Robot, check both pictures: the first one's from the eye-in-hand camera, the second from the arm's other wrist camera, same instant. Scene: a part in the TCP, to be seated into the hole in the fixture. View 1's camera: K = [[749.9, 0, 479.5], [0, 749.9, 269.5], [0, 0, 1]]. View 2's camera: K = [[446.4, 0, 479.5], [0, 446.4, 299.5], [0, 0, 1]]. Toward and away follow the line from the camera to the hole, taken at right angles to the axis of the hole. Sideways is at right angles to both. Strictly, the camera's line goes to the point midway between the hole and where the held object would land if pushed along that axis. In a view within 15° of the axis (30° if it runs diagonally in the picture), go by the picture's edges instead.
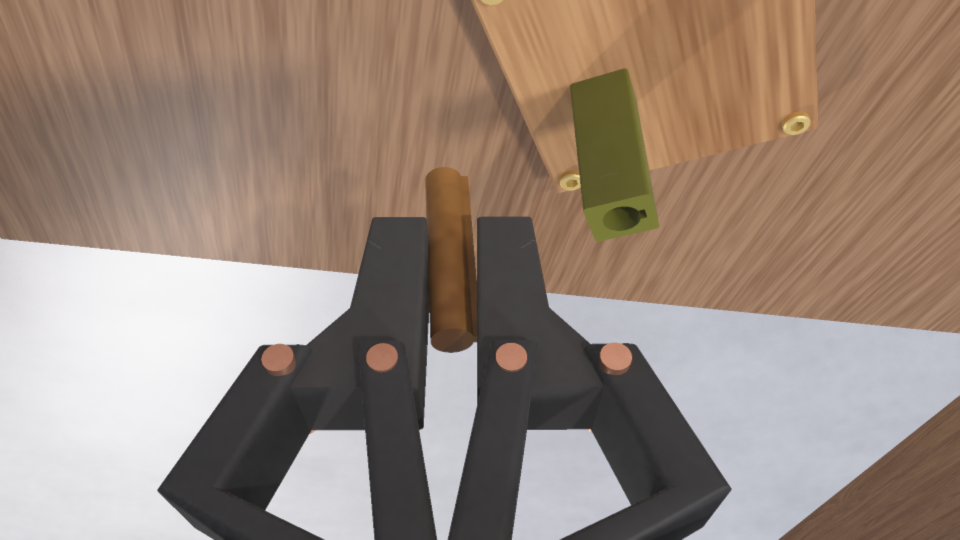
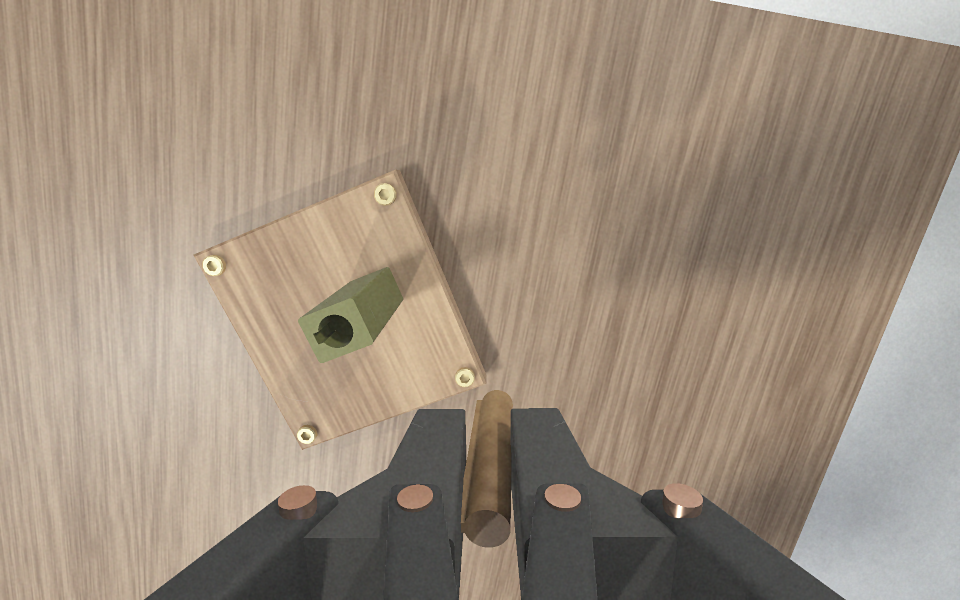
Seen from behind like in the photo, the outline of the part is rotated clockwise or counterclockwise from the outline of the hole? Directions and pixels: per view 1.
clockwise

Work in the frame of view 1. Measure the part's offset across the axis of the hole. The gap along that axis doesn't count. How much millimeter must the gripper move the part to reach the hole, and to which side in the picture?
35.1 mm to the right

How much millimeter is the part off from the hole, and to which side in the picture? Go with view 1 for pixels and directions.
35.1 mm to the left

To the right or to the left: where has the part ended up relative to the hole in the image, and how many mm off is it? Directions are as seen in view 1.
To the left, 35.1 mm

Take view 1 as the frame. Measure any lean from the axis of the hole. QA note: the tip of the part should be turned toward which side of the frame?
Right

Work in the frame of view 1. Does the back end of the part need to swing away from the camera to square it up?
Yes

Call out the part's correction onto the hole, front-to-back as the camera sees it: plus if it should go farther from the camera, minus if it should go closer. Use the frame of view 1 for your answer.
+20.0 mm
